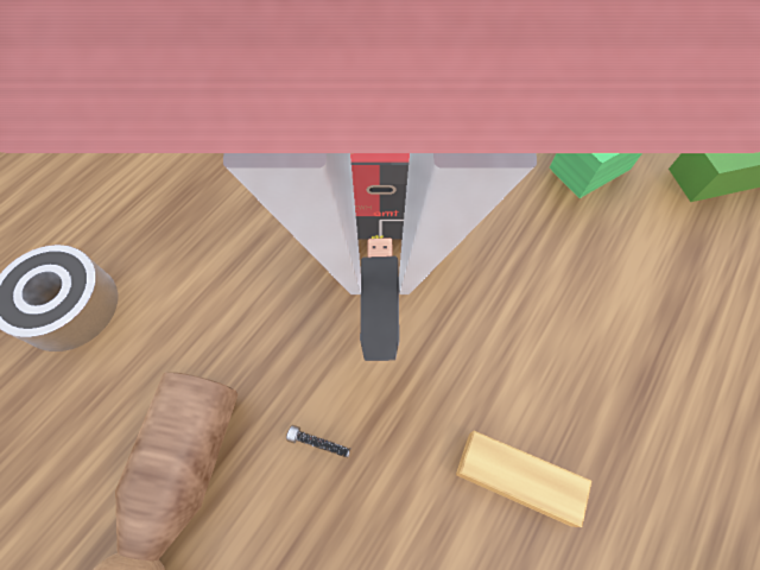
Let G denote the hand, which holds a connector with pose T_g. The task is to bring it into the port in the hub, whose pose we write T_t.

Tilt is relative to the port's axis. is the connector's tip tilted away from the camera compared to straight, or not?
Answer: no

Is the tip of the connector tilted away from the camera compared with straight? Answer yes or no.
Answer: no

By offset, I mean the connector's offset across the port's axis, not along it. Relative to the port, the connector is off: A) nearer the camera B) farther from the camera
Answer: A
